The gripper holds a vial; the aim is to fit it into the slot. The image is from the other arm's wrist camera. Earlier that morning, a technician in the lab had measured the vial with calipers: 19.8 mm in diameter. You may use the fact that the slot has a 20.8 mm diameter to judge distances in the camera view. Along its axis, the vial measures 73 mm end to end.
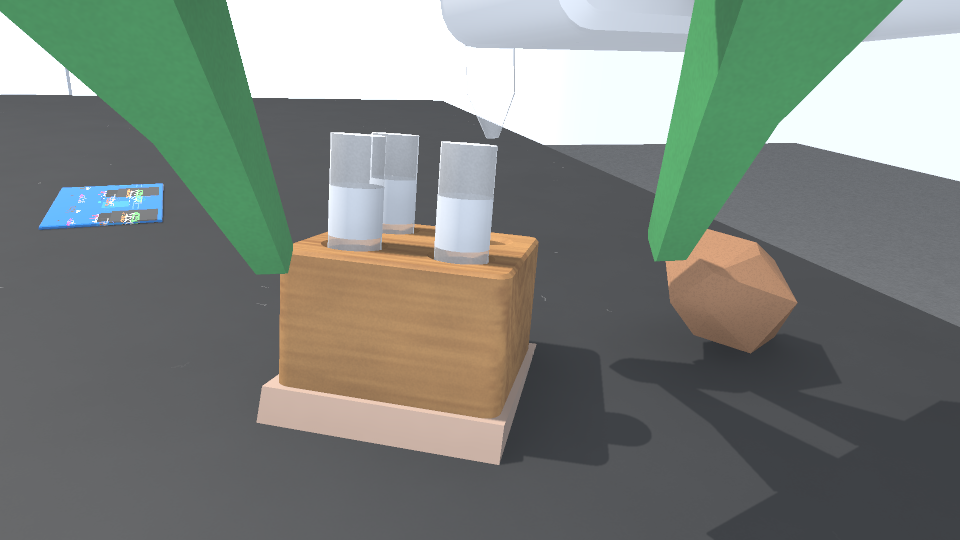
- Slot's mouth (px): (483, 239)
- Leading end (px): (492, 138)
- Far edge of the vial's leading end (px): (492, 137)
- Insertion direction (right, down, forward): [-0.08, 0.97, 0.22]
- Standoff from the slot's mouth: 42.0 mm
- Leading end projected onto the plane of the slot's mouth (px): (484, 238)
